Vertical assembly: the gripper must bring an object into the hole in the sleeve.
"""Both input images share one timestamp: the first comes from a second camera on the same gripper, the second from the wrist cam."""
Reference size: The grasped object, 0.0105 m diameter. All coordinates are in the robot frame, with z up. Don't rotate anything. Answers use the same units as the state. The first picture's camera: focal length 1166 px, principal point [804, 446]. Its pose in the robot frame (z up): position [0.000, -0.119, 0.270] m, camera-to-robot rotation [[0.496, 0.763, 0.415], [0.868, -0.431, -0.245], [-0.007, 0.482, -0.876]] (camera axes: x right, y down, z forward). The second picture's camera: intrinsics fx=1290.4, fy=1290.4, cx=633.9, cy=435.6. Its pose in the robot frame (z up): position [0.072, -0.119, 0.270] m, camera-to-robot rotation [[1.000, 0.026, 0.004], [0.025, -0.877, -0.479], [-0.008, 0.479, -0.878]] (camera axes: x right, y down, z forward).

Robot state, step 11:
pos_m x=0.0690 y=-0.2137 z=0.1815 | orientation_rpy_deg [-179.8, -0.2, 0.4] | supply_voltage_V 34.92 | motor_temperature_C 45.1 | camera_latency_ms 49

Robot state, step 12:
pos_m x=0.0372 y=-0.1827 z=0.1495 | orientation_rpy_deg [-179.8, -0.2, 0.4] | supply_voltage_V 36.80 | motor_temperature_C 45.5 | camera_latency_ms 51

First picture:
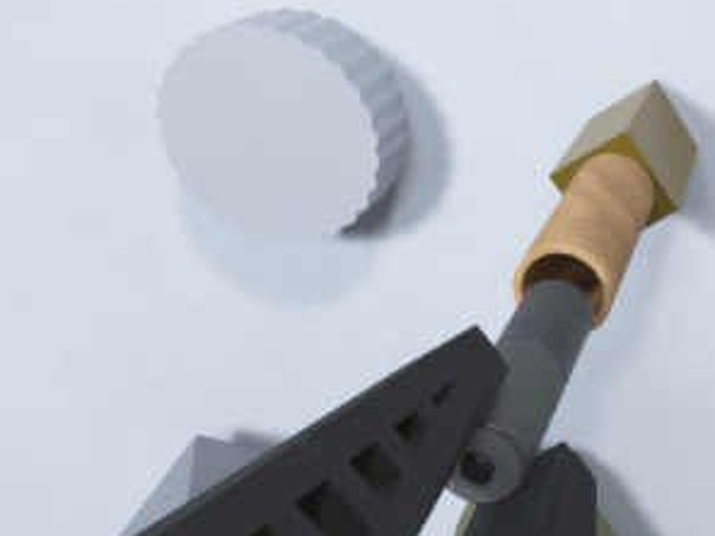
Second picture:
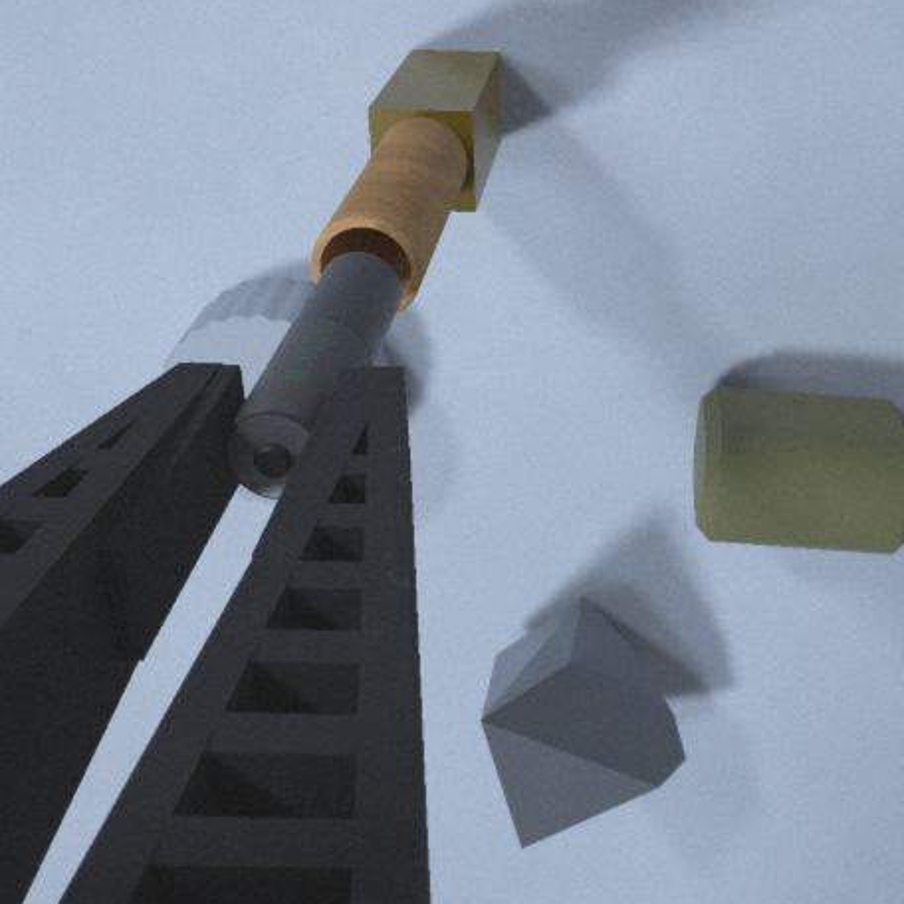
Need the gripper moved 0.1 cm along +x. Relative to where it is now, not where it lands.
x=0.0010 y=0.0000 z=0.0000
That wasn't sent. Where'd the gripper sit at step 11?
x=0.0690 y=-0.2137 z=0.1815
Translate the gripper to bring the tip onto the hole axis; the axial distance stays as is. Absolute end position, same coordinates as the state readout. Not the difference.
x=0.0364 y=-0.1828 z=0.1495
